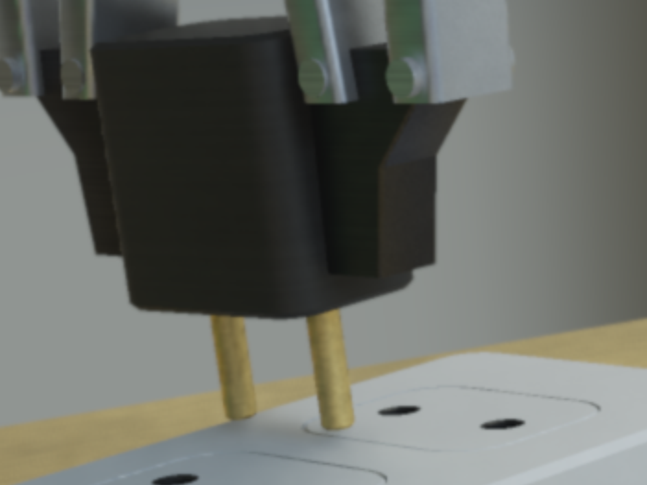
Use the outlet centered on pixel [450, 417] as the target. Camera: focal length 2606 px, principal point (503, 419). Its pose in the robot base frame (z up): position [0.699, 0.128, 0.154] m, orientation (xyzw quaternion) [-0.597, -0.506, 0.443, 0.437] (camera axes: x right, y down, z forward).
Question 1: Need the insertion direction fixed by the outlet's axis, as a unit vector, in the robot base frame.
[0.00, 0.00, -1.00]
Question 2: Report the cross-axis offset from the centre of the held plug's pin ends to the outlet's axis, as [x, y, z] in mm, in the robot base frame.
[1.3, 20.9, 0.0]
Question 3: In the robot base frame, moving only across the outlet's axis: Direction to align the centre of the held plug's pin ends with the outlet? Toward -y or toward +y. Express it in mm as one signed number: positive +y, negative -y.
+20.9
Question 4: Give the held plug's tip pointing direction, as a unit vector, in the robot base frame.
[0.00, 0.04, -1.00]
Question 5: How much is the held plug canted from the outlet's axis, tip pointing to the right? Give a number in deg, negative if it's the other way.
+2
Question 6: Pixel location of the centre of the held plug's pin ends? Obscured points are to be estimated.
(289, 422)
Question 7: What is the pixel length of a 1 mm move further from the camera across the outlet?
1.7
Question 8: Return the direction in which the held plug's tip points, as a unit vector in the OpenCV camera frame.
[0.12, 0.97, 0.23]
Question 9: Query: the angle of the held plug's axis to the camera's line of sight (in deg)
78
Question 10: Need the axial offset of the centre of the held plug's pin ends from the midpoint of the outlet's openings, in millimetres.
1.3
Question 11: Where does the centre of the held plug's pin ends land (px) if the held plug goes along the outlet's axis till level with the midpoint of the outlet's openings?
(290, 432)
